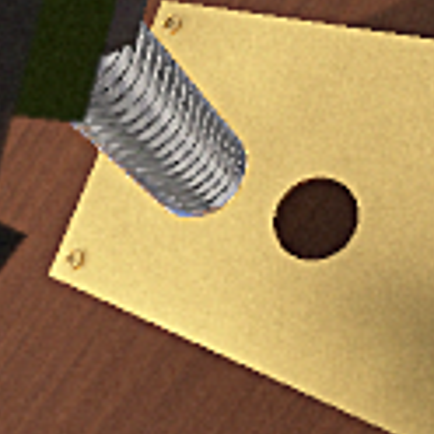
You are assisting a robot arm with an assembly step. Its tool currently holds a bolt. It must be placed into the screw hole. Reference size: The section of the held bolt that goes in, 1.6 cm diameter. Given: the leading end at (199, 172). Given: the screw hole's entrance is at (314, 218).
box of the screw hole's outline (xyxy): [273, 177, 358, 260]
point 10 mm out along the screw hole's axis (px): (293, 204)
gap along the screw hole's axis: 42 mm
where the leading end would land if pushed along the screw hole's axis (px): (305, 238)
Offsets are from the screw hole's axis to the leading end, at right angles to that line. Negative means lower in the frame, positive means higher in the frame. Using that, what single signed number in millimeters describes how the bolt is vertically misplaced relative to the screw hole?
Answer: -4 mm
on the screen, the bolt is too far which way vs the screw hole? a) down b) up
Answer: a
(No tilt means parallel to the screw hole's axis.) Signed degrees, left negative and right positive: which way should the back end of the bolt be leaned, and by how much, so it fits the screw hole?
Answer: -5°
